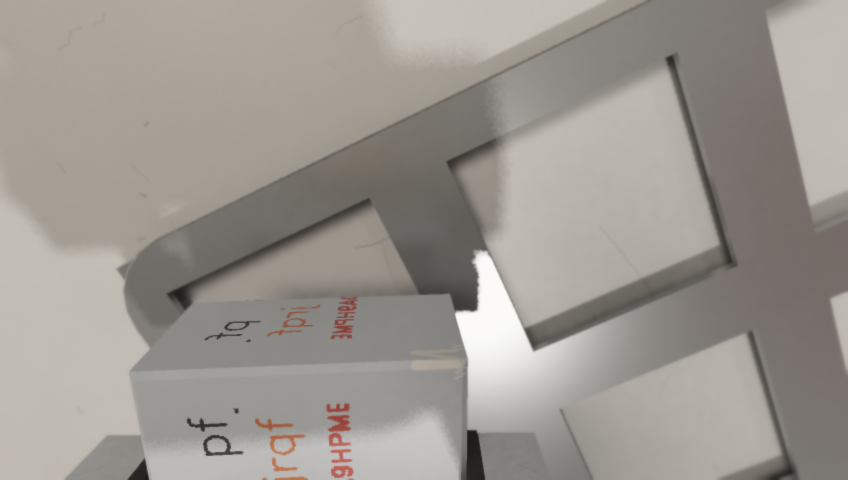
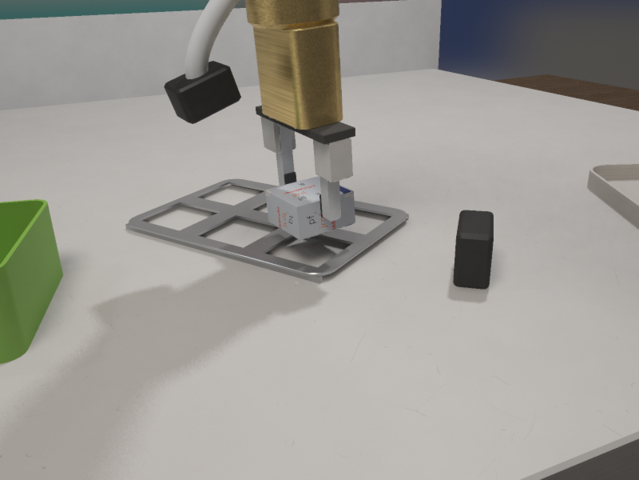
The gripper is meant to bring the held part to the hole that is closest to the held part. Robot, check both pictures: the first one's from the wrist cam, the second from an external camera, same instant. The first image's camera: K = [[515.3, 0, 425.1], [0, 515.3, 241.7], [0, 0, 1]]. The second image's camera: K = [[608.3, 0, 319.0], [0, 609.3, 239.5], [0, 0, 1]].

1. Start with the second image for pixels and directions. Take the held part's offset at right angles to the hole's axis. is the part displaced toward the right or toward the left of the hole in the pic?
toward the right
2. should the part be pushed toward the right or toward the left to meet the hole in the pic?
toward the left
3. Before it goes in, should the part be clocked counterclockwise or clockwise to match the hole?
counterclockwise
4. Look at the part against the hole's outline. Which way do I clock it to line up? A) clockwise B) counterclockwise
B
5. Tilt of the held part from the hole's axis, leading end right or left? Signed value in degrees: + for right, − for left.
3
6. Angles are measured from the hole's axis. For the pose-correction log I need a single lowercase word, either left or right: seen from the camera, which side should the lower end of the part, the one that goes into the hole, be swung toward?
left
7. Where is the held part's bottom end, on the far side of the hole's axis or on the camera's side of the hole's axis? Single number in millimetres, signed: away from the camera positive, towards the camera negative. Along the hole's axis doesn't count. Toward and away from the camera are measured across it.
6
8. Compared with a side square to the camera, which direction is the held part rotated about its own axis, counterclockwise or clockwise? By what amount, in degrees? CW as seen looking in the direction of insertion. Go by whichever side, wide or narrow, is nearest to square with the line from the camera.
counterclockwise, 29 degrees
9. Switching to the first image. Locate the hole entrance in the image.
(321, 339)
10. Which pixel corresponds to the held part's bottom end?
(331, 405)
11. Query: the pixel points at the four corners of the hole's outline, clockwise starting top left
(166, 293), (369, 197), (464, 381), (281, 458)
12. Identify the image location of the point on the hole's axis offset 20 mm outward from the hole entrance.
(305, 392)
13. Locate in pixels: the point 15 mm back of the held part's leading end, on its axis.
(321, 457)
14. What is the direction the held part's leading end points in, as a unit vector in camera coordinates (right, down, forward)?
[-0.06, -0.28, 0.96]
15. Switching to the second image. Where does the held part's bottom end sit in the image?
(311, 223)
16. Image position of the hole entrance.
(308, 247)
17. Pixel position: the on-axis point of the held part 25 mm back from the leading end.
(308, 190)
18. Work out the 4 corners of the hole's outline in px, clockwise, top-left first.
(261, 252), (300, 230), (354, 242), (317, 267)
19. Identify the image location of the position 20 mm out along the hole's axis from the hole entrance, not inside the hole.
(307, 222)
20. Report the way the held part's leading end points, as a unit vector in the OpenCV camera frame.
[0.07, 0.92, 0.39]
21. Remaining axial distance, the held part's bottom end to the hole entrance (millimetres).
17 mm
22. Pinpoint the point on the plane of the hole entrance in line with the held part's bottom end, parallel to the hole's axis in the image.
(312, 243)
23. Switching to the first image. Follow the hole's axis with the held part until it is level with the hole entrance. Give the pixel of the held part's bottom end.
(341, 360)
